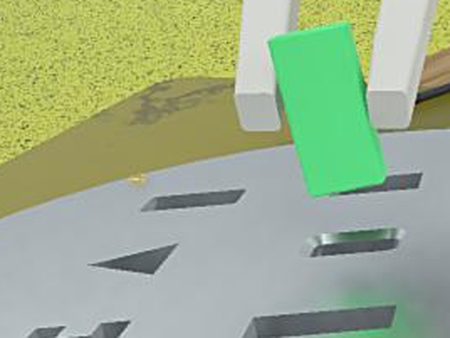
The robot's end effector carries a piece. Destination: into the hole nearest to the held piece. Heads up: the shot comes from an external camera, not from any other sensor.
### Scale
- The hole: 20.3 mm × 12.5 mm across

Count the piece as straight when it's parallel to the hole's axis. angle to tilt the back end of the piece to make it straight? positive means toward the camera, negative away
+5°
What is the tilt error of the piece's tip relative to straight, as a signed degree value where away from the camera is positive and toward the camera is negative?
-5°
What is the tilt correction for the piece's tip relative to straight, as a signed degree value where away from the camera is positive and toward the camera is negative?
+5°
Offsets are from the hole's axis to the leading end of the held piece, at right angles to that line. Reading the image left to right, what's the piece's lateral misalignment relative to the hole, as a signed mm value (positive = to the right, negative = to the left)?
+1.0 mm
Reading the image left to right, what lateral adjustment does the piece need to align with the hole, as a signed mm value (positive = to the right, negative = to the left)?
-1.0 mm
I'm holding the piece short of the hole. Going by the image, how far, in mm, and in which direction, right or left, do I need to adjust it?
1.0 mm, left
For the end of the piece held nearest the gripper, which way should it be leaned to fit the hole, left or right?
right
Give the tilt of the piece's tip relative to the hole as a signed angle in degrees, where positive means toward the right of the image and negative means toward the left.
+6°
